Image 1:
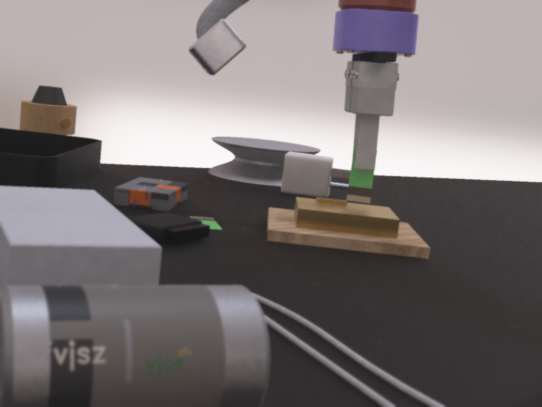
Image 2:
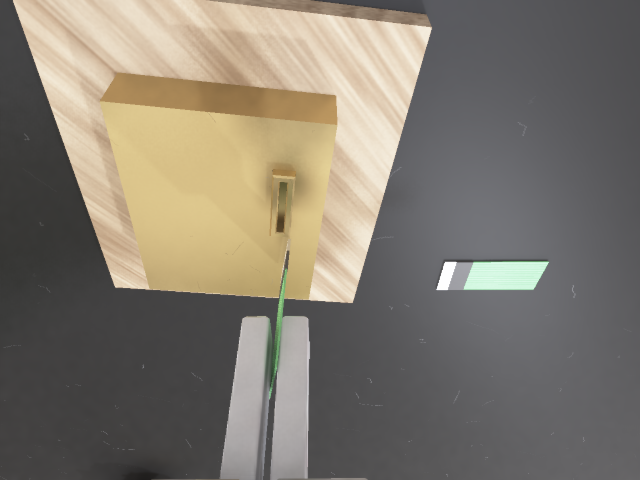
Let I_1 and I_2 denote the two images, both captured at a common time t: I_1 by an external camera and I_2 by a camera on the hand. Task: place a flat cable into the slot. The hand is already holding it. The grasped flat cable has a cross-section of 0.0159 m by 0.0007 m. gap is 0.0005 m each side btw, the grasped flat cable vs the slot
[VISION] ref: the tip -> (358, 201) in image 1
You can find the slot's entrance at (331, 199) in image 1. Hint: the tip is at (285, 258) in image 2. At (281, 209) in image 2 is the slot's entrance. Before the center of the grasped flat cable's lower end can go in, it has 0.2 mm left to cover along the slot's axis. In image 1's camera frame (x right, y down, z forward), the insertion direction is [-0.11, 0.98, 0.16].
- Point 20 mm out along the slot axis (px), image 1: (335, 170)
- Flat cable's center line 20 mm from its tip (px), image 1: (362, 172)
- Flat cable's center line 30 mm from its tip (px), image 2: (275, 357)
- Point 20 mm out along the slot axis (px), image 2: (276, 273)
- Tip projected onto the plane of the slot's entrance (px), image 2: (285, 257)
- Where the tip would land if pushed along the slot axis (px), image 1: (358, 201)
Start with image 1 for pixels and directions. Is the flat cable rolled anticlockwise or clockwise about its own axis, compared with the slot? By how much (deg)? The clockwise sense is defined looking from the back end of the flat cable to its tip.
Clockwise, 3 degrees
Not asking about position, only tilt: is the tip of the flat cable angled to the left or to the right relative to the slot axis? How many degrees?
0 degrees
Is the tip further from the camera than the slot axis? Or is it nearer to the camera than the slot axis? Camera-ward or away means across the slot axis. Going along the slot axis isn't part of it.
Further
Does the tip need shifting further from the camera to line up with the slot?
No
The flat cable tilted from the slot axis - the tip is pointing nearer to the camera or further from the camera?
Further
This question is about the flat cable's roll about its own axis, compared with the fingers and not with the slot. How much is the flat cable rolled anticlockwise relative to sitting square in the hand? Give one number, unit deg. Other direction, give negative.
-10
